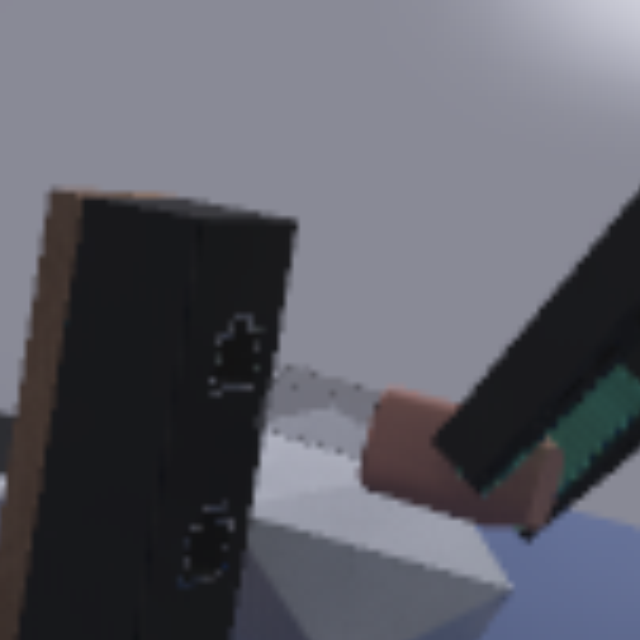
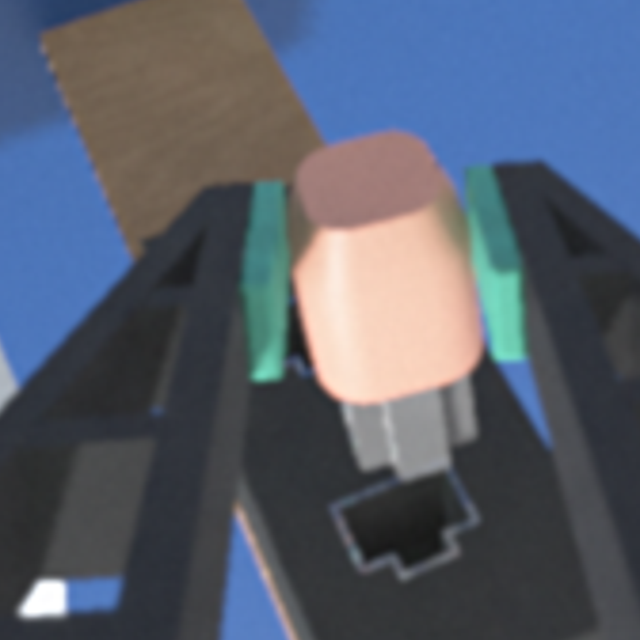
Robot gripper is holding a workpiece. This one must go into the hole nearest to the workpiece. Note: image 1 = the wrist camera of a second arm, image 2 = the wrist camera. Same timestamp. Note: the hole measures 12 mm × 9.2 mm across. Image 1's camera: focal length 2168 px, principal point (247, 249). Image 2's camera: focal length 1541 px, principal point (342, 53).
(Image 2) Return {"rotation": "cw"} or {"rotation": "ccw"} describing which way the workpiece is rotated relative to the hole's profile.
{"rotation": "cw"}
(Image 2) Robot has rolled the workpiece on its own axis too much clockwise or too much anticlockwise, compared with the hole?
clockwise
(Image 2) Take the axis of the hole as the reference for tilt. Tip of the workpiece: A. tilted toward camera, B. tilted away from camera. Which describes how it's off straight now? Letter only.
A
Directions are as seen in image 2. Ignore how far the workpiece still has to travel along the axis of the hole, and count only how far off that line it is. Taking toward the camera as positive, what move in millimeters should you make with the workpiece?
5.0 mm
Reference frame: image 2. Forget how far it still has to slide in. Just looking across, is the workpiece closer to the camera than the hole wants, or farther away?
farther away
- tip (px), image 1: (276, 406)
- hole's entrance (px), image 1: (236, 360)
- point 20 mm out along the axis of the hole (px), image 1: (376, 391)
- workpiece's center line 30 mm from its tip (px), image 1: (495, 472)
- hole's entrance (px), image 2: (404, 514)
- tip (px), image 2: (410, 428)
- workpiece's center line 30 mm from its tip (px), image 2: (376, 232)
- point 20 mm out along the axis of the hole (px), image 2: (395, 408)
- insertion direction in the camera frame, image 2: [0.07, 0.70, 0.71]
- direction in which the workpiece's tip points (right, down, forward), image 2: [0.13, 0.73, 0.67]
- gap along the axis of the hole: 7.9 mm
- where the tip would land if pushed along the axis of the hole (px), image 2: (413, 468)
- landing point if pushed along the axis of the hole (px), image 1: (221, 393)
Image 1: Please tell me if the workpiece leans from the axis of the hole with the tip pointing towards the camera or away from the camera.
towards
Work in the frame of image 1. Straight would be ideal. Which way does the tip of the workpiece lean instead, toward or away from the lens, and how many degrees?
Toward the lens, 3°
